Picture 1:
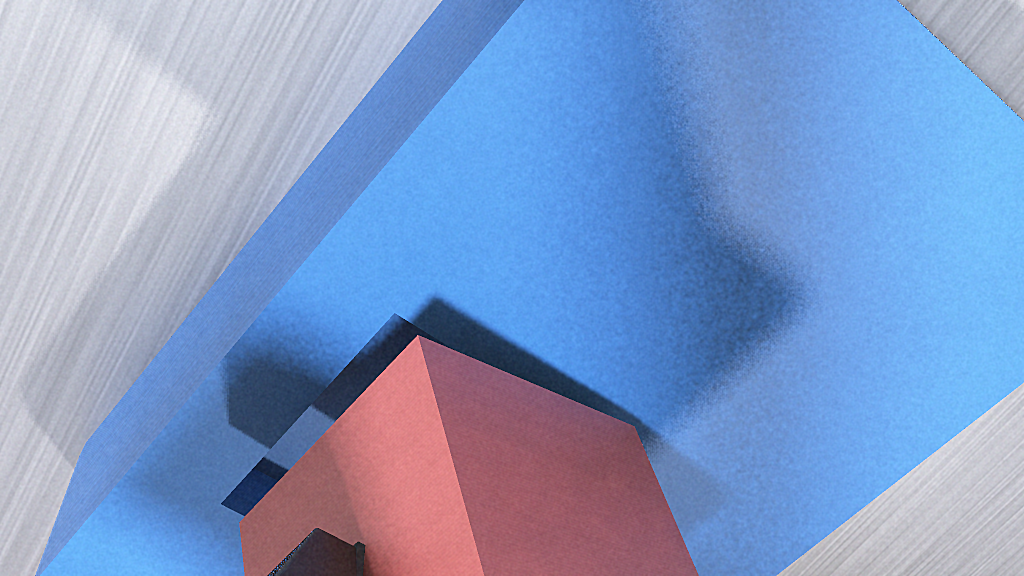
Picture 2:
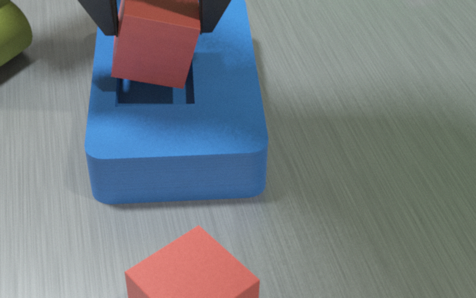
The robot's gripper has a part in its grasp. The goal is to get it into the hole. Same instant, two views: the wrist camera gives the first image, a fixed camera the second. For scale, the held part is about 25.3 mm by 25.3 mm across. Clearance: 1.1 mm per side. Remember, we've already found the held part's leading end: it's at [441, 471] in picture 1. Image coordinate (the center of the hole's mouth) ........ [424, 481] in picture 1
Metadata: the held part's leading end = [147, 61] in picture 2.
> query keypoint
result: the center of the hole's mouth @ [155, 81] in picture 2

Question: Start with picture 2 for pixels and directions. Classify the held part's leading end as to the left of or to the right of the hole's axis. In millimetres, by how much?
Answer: left, 2 mm
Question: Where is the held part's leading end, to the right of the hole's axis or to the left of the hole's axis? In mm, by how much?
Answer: left, 2 mm
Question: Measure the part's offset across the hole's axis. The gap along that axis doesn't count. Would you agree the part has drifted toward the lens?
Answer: No
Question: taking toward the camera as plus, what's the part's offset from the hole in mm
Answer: -5 mm
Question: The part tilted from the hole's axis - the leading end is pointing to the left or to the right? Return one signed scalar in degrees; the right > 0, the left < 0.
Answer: -15
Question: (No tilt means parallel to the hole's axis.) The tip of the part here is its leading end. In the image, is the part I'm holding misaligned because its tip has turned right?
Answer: No
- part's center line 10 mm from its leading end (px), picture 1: [466, 566]
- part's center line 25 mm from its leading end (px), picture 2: [162, 2]
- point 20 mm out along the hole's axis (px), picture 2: [151, 34]
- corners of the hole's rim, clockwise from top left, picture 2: [118, 60], [192, 57], [194, 103], [114, 106]
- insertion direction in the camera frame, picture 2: [-0.02, 0.74, 0.67]
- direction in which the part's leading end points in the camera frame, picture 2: [-0.27, 0.72, 0.64]
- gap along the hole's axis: 5 mm
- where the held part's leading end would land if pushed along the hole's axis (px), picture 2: [148, 72]
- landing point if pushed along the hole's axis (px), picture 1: [440, 434]
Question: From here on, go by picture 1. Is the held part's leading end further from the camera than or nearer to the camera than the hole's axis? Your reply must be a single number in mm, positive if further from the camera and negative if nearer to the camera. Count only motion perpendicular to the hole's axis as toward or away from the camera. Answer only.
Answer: -6
